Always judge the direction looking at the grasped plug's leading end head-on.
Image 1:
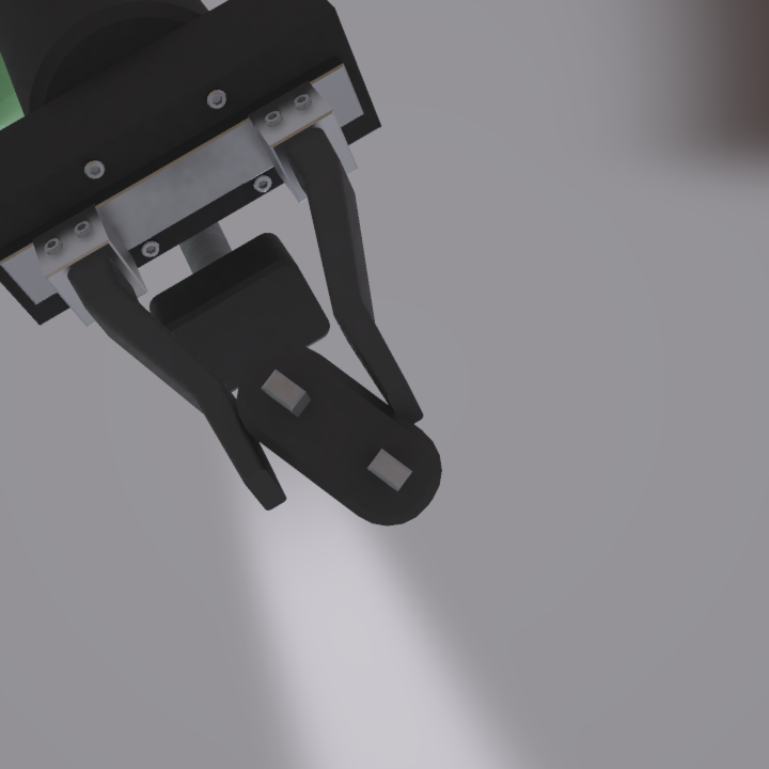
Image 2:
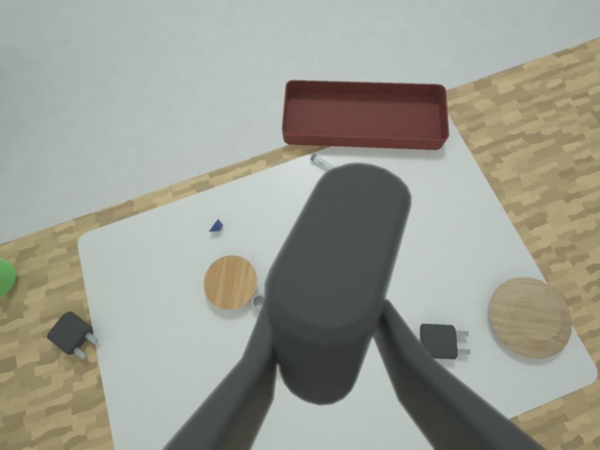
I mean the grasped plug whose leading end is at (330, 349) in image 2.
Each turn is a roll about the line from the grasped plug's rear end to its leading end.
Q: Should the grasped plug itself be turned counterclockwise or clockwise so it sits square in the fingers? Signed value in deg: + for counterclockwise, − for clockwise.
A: -22.3

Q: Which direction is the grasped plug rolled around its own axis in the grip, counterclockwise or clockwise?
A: counterclockwise

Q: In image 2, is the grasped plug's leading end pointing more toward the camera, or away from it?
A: away
